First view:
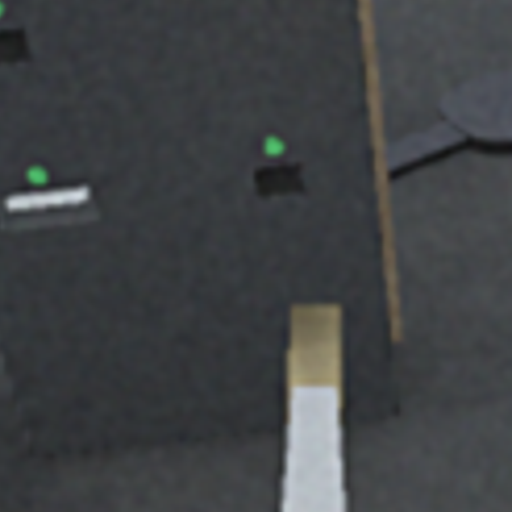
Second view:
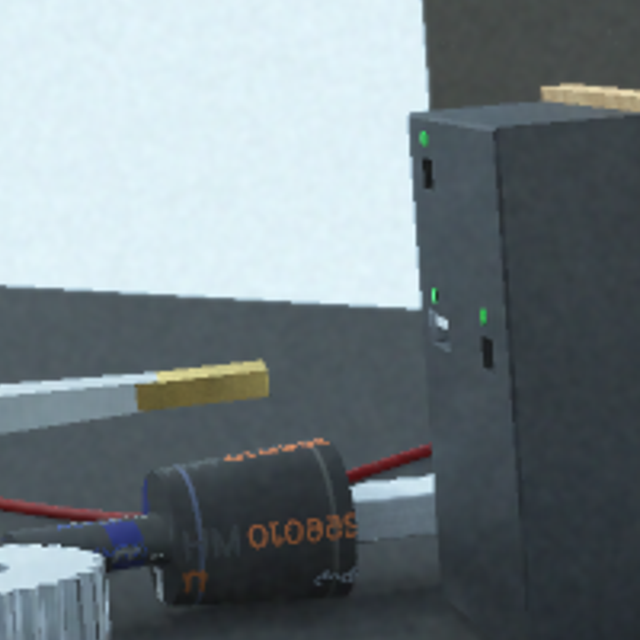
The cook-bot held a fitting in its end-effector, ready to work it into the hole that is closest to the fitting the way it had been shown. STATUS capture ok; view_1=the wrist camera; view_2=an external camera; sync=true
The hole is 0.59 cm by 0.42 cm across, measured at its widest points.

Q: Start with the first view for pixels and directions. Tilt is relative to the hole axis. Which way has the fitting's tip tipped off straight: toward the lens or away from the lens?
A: Toward the lens, by 2°.

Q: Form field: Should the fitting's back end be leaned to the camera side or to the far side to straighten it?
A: The back end should be leaned 2° to the camera side.

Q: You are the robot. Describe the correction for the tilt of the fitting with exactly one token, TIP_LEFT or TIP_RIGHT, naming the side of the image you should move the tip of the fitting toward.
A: TIP_LEFT

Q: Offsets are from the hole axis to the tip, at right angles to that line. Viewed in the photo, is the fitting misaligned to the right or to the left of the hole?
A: Right

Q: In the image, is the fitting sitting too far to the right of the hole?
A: Yes
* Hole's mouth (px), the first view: (279, 181)
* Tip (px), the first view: (315, 317)
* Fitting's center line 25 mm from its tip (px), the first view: (313, 475)
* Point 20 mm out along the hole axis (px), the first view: (283, 272)
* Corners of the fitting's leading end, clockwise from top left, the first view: (291, 304), (339, 305), (338, 330), (291, 330)
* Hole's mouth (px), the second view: (487, 354)
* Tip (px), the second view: (266, 378)
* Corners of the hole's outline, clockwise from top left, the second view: (481, 336), (491, 341), (494, 373), (483, 367)
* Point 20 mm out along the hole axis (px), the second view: (336, 369)
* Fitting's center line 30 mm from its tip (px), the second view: (32, 405)
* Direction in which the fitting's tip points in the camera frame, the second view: [0.99, -0.11, 0.08]
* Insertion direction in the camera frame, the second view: [0.99, -0.09, 0.13]
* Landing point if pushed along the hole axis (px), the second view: (493, 356)
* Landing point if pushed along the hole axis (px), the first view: (305, 176)

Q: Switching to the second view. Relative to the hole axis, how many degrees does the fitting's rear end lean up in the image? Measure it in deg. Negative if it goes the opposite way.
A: -1
